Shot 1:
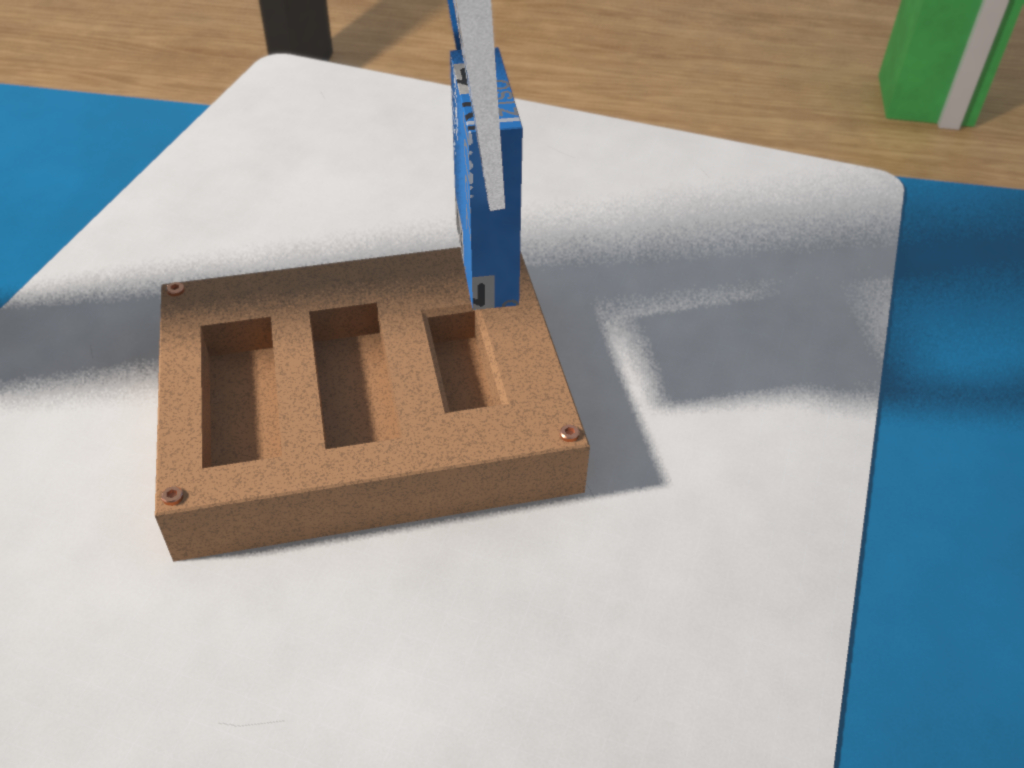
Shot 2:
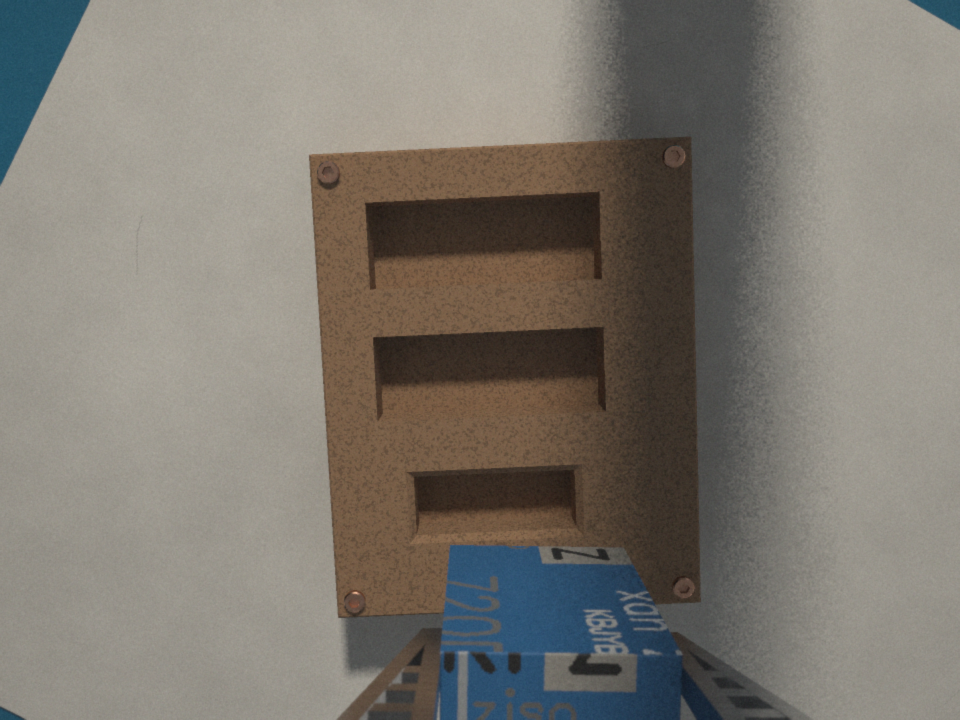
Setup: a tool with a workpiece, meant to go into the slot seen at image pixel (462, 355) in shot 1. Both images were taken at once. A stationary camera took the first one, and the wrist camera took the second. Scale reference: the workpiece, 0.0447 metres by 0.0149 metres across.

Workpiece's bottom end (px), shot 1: (486, 263)
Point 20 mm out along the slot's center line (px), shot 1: (461, 312)
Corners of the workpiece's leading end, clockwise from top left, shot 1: (456, 224), (498, 220), (519, 306), (472, 310)
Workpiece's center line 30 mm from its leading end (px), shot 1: (485, 189)
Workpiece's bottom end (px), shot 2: (536, 574)
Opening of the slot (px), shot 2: (495, 504)
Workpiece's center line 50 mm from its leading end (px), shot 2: (553, 656)
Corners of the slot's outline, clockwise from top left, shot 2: (413, 478), (575, 471), (577, 530), (416, 537)
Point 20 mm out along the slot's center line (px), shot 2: (497, 523)
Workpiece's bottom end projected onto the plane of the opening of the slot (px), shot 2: (528, 537)
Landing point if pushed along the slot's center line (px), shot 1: (486, 333)

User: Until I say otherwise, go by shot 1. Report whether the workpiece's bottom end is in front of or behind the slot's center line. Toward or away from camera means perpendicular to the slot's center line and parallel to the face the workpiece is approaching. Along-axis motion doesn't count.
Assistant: Behind

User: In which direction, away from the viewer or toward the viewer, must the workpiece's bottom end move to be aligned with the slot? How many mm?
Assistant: Toward, 11.0 mm

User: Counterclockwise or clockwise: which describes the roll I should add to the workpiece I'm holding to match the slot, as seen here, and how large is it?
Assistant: Counterclockwise, 3.5°.

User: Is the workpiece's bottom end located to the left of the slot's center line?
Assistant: No

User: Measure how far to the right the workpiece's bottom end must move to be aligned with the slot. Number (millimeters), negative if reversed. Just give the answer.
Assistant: -8.4

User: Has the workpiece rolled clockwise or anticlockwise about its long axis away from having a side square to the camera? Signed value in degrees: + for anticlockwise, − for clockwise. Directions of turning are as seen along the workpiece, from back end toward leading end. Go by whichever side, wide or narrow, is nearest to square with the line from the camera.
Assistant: 7.6

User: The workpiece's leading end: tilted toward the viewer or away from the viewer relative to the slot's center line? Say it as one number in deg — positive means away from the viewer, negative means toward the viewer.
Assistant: 0.1

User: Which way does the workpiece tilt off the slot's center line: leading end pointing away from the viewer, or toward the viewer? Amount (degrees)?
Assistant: Away, 0.1 degrees

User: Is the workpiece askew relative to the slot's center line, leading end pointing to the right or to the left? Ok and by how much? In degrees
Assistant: Right, 0.3 degrees
